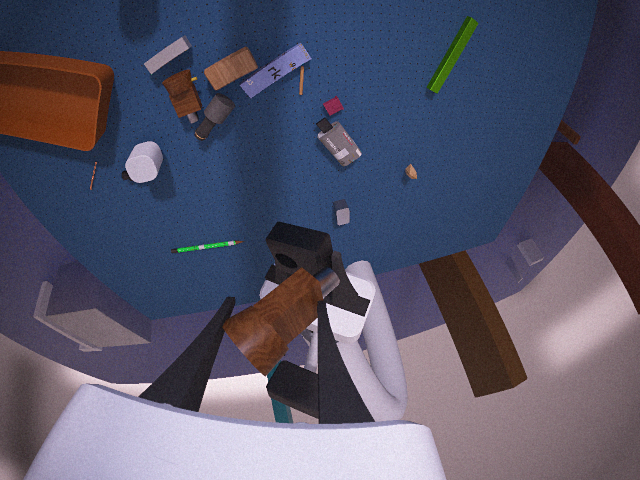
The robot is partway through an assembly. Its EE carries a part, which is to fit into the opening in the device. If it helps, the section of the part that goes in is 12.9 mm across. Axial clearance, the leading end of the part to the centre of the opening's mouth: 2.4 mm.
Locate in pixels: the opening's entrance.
[286, 261]
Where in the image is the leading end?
[331, 275]
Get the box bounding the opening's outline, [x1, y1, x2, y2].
[275, 253, 296, 268]
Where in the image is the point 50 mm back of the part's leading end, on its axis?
[260, 335]
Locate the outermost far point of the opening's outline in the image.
[284, 265]
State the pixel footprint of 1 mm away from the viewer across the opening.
0.7
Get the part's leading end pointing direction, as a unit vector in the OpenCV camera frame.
[0.72, -0.56, 0.42]
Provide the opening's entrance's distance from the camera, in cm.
16.4 cm
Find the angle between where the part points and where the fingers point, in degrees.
54 degrees
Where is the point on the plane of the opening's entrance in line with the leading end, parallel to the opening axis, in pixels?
[333, 271]
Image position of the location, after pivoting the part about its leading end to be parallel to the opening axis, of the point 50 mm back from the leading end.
[290, 358]
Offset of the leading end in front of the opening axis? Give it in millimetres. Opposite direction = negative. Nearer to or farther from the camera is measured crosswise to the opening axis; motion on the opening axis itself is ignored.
17.8
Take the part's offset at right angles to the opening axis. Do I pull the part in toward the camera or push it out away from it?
Push it out away from the camera, 17.8 mm.
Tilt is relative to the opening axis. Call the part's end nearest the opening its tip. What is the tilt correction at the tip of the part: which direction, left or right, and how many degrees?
Left, 21°
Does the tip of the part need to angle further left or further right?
Further left
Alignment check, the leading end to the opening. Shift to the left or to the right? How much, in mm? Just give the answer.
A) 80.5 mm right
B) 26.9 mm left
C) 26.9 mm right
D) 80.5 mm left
B
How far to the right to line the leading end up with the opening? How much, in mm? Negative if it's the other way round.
-26.9
